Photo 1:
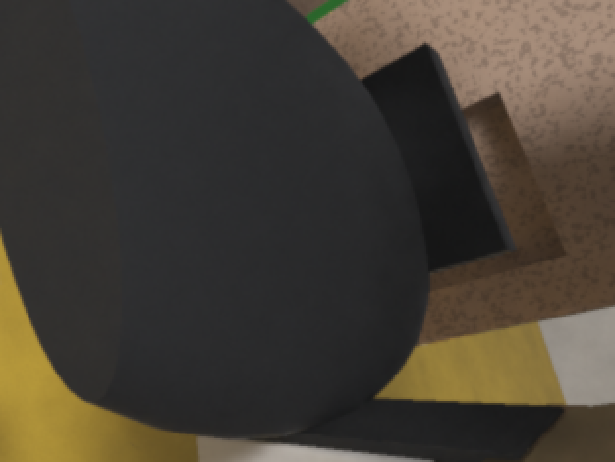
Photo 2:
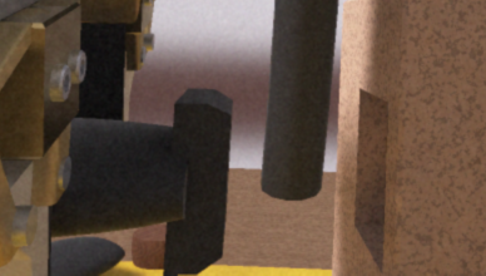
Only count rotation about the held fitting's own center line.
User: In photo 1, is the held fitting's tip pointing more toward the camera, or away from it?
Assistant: Away
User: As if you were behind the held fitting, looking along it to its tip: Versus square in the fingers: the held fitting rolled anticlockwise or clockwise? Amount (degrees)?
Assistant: Anticlockwise, 11°
